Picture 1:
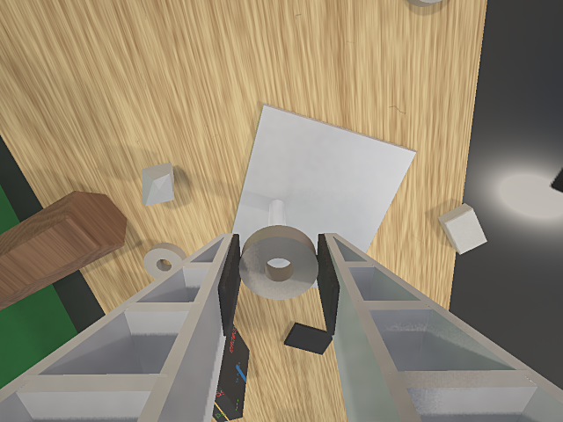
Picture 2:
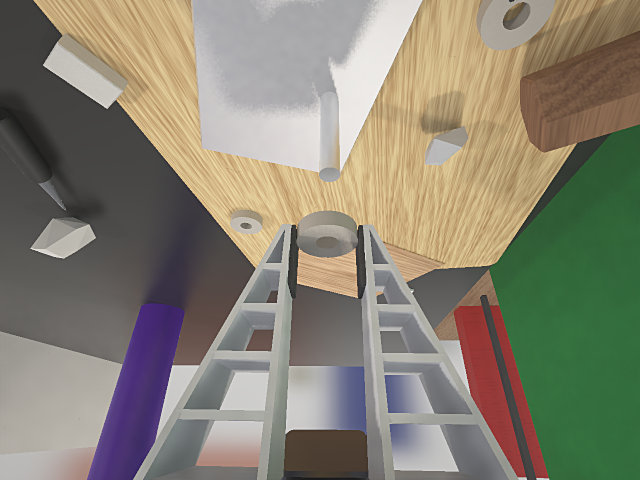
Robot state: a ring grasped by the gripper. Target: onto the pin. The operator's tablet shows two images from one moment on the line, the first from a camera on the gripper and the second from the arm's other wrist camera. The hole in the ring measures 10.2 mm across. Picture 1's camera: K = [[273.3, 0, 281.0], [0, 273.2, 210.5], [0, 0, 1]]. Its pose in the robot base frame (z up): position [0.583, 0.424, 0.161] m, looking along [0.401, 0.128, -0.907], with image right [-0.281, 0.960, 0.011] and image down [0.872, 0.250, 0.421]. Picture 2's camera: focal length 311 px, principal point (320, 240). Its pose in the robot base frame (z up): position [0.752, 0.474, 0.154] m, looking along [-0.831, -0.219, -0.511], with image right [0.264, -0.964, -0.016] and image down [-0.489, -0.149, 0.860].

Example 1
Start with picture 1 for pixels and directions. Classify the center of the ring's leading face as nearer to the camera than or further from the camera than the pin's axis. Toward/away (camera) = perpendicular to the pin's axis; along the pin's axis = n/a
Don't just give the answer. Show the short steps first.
Picture 1: leading end at (278, 256), pin at (276, 255)
Picture 2: leading end at (327, 228), pin at (329, 174)
Let g be the gap along the axis, d the offset away from picture 1's camera, and s the offset to the right in picture 1
s ≈ 0.9 mm
In picture 1 it looks 0.6 mm out along the axis: 0.56 g + 0.83 d - 0.01 s = 0.6
In picture 2 it looks 23.9 mm out along the axis: 0.74 g - 0.68 d - 0.01 s = 23.9
Solving: g = 20.4 mm, d = -13.0 mm
Final answer: nearer
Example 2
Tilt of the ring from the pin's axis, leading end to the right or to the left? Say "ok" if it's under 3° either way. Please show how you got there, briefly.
Leading end at (278, 256)
10 mm back along its center line: (278, 274)
If it were straight, that would be at (279, 274)
The difference has a component of 0.4 px to the left
At about 3.0 px/mm, that's 0.4 / 3.0 = 0.1 mm
Its tail end leans asin(0.1 / 10) = 1° that way, so its leading end points to the right
Final answer: ok
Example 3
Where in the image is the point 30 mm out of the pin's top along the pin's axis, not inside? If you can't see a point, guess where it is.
(276, 303)
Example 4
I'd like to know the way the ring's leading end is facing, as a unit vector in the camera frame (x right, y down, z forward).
[0.00, -0.45, 0.89]
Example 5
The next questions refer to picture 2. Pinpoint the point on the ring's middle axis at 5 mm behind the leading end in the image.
(327, 237)
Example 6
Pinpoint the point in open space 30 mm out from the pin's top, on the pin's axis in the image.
(329, 230)
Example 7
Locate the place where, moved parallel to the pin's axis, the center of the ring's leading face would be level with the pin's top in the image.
(327, 193)
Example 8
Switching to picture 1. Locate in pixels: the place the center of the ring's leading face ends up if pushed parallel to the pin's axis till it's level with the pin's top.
(278, 229)
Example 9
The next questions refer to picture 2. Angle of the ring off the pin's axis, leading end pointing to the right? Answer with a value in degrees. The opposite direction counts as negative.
-1
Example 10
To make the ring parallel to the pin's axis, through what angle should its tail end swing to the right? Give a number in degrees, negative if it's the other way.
-1
